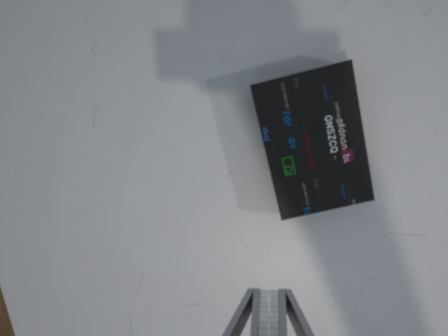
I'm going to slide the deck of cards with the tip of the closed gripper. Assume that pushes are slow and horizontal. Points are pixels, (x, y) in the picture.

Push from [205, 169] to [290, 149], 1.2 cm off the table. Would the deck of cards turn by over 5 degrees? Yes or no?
No
